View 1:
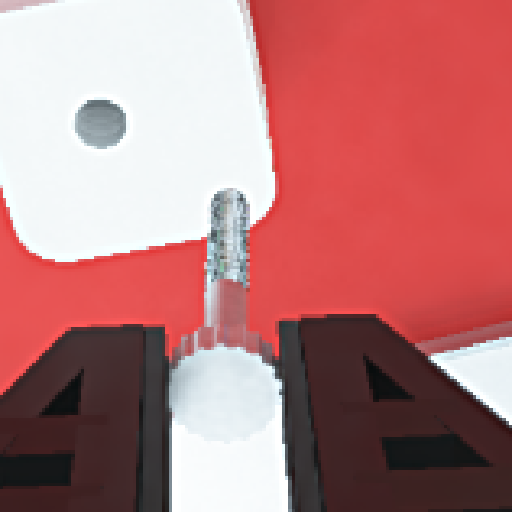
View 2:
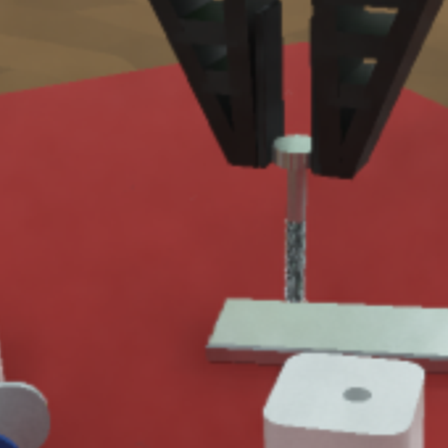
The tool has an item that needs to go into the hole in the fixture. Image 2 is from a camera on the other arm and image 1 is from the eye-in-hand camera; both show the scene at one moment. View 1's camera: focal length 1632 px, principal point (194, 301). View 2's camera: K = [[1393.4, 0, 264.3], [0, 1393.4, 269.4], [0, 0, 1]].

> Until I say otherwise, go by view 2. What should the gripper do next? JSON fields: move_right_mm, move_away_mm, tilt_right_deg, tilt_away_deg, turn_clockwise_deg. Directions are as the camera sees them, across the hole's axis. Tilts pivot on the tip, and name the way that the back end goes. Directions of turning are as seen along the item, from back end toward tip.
{"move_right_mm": 9.4, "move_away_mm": -3.7, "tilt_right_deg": -2, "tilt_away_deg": 2, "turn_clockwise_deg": 0}
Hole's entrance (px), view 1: (100, 124)
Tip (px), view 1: (229, 204)
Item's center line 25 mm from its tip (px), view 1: (223, 392)
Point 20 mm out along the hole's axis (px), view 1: (90, 244)
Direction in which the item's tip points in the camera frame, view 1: [0.03, -0.51, 0.86]
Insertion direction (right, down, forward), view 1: [-0.01, -0.52, 0.85]
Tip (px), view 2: (294, 299)
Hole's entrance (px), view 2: (357, 394)
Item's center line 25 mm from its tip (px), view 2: (297, 146)
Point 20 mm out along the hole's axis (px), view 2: (357, 277)
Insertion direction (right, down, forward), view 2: [0.03, 0.91, 0.42]
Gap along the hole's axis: 14.6 mm
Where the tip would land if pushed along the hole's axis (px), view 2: (296, 383)
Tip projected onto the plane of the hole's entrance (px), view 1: (223, 120)
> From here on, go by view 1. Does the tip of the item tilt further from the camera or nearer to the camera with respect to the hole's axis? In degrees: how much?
Further, 1°
